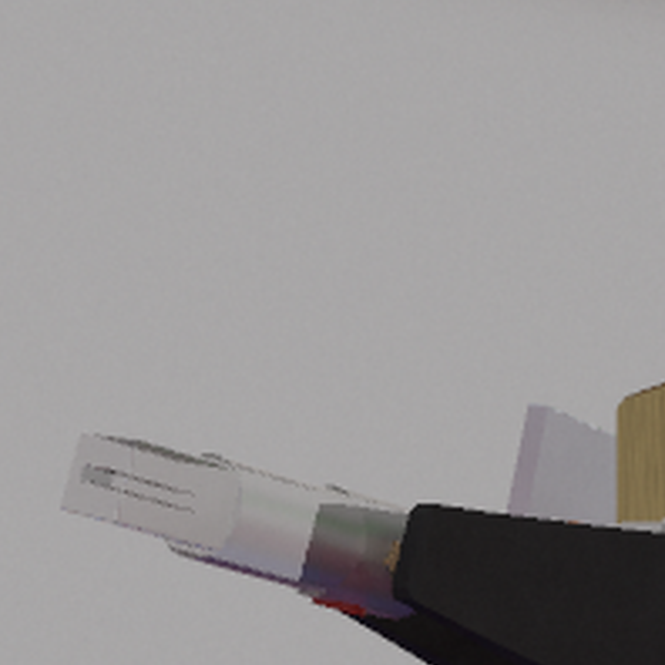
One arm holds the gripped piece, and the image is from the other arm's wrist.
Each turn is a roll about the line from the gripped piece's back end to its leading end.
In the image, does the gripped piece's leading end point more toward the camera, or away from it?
Toward

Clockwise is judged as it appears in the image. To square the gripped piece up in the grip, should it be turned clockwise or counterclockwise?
Counterclockwise

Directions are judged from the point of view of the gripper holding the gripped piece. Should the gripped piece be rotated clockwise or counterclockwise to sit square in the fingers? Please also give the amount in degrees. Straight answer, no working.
Clockwise, 4 degrees
